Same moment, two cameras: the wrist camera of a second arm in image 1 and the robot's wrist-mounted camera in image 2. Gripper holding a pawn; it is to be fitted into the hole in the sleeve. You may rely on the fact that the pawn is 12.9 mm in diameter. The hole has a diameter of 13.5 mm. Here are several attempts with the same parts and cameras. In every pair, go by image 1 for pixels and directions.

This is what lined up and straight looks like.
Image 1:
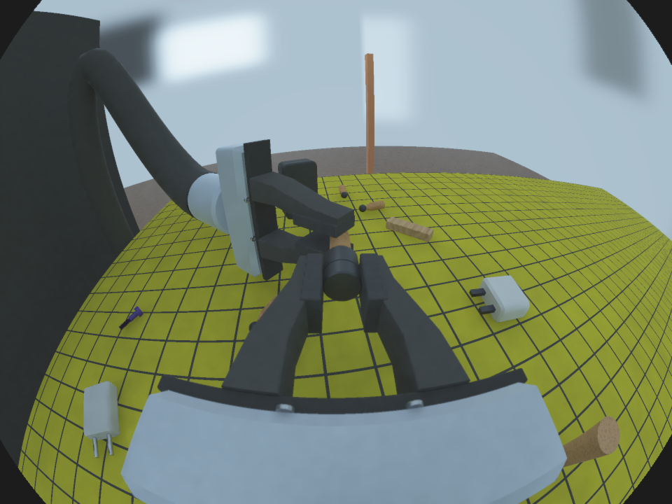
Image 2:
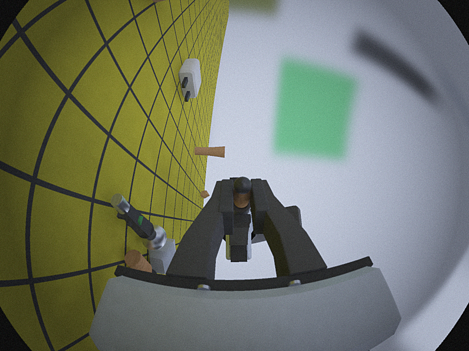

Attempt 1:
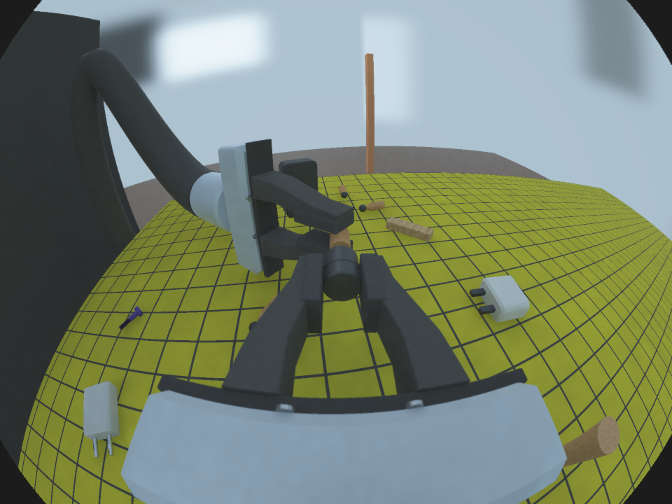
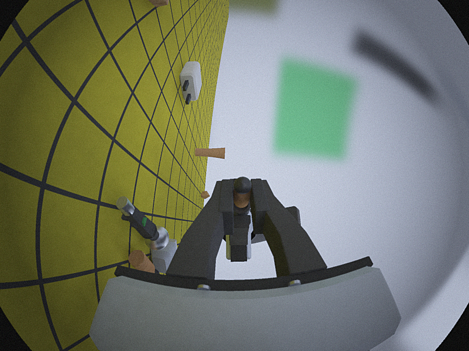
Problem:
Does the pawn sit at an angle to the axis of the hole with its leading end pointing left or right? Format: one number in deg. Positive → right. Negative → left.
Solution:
0

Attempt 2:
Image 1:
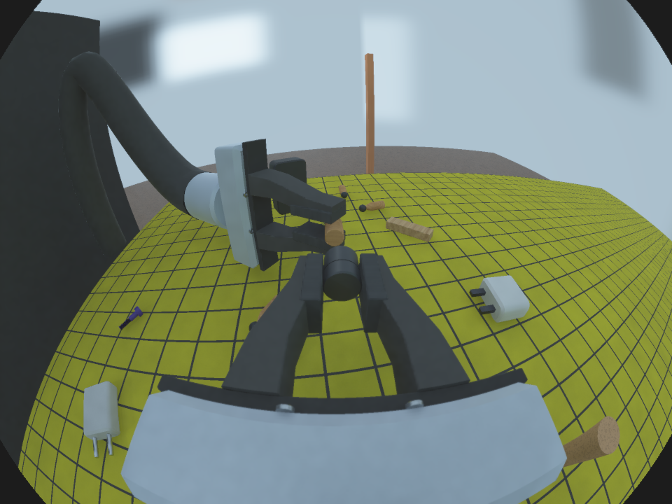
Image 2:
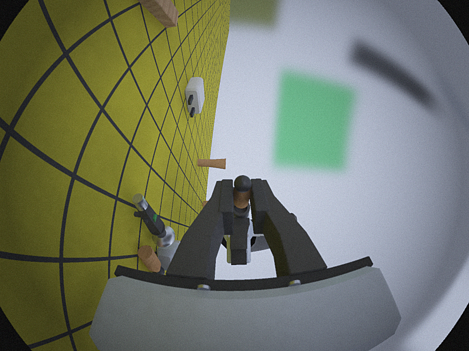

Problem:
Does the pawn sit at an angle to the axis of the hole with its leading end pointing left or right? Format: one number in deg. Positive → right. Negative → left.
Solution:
2
